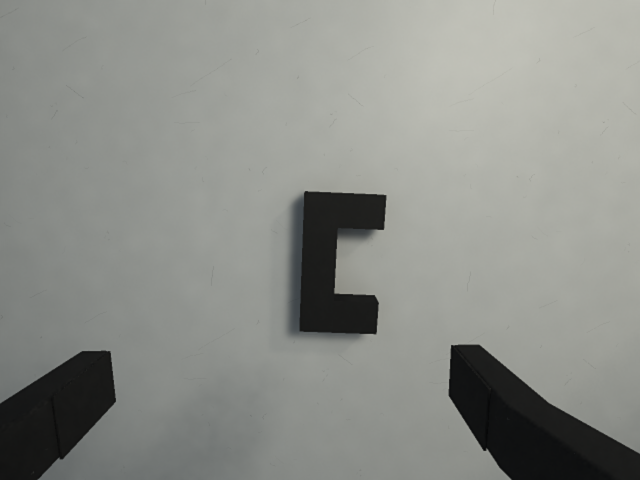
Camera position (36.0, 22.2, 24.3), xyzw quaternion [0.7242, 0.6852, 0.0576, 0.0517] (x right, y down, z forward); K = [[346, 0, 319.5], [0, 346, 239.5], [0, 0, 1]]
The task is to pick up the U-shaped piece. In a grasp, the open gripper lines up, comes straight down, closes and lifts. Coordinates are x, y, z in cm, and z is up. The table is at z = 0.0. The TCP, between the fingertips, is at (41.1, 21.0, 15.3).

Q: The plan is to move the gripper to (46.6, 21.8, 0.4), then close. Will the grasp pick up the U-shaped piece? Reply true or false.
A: false
